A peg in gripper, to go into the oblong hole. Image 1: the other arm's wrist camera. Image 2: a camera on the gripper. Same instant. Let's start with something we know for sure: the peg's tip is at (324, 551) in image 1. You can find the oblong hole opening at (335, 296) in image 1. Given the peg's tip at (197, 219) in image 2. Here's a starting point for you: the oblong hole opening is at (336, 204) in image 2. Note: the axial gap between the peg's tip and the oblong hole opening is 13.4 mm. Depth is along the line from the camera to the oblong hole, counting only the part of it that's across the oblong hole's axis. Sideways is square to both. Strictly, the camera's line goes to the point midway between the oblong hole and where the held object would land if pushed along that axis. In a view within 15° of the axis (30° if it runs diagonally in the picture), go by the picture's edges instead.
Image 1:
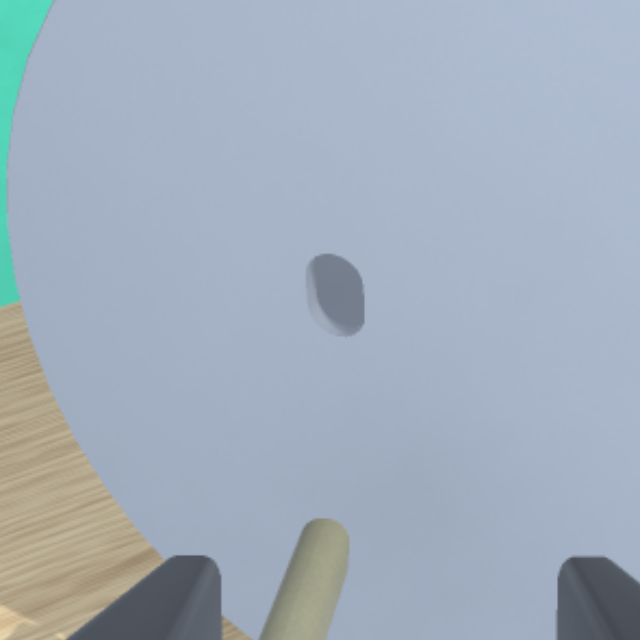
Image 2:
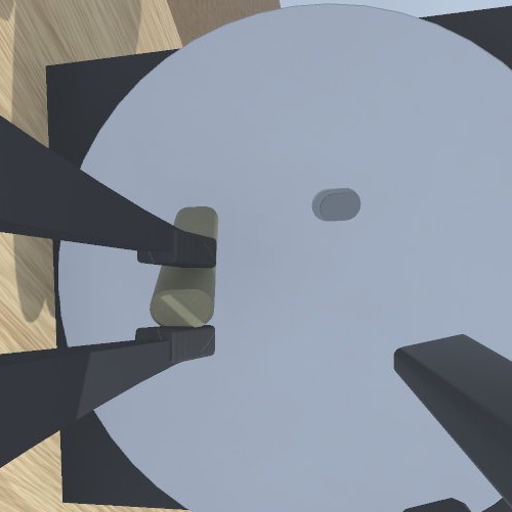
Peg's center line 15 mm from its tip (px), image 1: (307, 599)
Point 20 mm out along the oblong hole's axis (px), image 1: (271, 367)
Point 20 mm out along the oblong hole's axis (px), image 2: (327, 200)
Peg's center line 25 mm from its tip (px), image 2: (193, 243)
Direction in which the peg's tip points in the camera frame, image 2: [0.04, -0.27, 0.96]
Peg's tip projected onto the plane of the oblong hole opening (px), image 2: (210, 221)
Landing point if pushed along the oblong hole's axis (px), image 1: (361, 500)
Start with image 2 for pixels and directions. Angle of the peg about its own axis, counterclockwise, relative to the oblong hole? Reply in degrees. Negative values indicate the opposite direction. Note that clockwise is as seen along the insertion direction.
-2.4
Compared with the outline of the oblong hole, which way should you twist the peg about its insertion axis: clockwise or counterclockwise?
Twist it counterclockwise.
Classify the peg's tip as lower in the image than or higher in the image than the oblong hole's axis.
Lower
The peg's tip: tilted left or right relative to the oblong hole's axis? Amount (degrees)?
14.1° left
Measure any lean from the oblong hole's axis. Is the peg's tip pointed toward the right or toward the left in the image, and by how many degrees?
Toward the left, 14.1°
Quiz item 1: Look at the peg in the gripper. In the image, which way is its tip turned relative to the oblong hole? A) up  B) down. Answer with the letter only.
A
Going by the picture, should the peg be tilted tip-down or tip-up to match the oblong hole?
tip-down
